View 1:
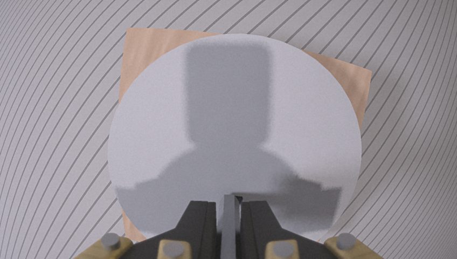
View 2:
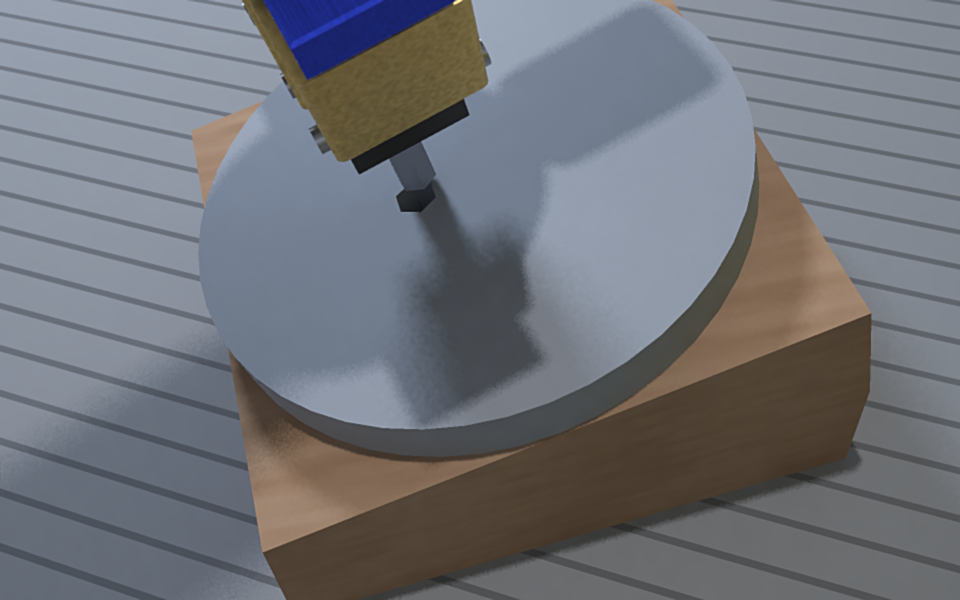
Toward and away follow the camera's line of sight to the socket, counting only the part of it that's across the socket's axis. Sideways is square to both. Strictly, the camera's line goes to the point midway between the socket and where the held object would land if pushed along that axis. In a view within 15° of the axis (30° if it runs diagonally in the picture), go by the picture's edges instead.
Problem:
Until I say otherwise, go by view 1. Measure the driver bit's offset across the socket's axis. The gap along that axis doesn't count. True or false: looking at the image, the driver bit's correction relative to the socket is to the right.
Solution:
True

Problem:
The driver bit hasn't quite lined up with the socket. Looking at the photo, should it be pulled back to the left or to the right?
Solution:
It should be pulled back to the right.

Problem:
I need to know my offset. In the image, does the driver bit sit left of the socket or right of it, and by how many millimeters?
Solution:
Left of it, 2.6 mm

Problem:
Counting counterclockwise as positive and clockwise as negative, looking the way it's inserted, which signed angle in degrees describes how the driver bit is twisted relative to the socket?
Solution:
9°

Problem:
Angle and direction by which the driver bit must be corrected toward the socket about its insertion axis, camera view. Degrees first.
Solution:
9° clockwise

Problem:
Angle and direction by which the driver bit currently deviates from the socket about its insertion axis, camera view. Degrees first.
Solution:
9° counterclockwise

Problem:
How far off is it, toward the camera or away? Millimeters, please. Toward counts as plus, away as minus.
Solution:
+2.3 mm

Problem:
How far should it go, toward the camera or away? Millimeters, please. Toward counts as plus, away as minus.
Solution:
-2.3 mm
